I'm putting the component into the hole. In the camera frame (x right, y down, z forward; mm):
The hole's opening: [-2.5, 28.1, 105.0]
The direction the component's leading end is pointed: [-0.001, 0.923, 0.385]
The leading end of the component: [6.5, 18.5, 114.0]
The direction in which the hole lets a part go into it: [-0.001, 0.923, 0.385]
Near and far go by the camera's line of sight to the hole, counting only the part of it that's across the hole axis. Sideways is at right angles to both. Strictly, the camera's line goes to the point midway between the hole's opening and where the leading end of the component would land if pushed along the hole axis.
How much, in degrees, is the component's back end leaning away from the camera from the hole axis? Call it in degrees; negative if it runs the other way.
0
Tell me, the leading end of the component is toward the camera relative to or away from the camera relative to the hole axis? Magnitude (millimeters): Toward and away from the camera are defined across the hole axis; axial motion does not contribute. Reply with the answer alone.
12.2 mm away
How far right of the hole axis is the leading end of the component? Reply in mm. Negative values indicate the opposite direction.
+8.8
